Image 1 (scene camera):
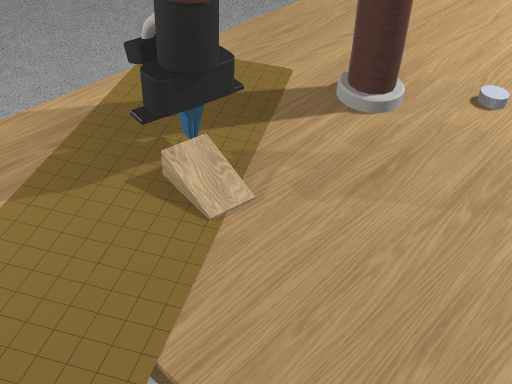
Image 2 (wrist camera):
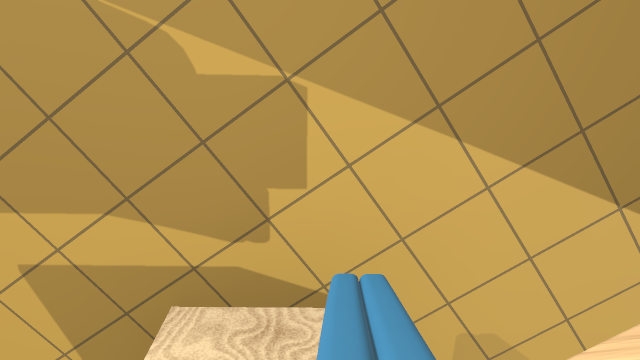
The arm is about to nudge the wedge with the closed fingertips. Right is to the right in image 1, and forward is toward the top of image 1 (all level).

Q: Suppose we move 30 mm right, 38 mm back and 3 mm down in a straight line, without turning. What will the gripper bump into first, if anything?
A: The wedge
